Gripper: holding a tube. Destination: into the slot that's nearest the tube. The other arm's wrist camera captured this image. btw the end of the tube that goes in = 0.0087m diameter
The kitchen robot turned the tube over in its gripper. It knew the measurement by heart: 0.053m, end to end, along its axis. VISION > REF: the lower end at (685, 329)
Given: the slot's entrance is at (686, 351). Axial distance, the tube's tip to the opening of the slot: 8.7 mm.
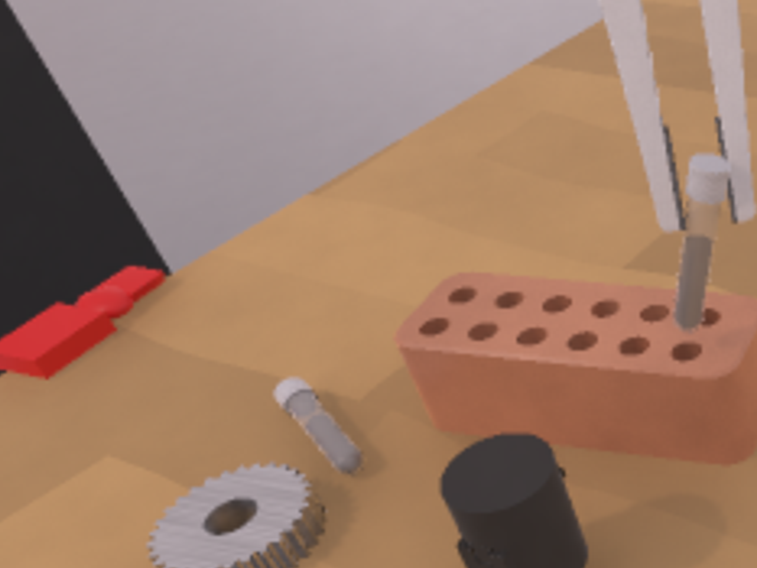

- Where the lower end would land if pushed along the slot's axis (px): (691, 353)
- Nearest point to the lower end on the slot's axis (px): (681, 327)
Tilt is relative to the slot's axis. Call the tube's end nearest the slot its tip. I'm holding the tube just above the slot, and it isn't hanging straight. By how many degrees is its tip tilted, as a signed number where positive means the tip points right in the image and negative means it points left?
-16°
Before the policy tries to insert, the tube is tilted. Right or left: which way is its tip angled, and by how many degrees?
Left, 16 degrees
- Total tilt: 16 degrees
